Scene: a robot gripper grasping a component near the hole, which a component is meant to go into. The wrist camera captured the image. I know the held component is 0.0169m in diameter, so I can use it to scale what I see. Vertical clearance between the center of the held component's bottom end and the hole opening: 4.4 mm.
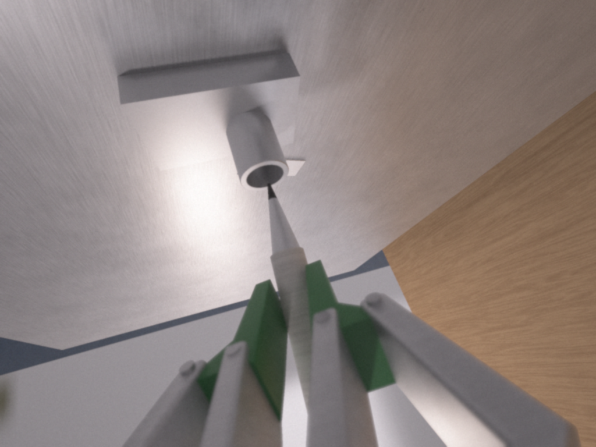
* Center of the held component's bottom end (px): [268, 184]
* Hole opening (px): [265, 176]
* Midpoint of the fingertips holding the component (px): [296, 292]
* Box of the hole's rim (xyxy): [246, 164, 283, 188]
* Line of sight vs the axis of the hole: 57.2 degrees
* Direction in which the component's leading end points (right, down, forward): [-0.26, -0.90, 0.34]
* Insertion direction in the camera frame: [-0.32, -0.87, 0.37]
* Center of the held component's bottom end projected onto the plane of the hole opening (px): [266, 177]
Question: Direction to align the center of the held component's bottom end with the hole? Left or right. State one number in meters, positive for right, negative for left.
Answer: -0.001
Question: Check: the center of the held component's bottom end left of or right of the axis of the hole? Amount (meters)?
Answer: Right, 0.001 m
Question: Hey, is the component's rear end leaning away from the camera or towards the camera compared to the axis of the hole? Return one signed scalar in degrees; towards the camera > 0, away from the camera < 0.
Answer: -2.3
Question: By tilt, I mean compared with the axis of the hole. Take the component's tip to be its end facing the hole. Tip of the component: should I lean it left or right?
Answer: Left.
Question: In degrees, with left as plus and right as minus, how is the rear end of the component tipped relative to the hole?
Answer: +3.6°
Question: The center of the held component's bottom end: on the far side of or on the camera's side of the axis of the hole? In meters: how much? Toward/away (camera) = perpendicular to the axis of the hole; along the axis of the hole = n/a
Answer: Far side, 0.001 m
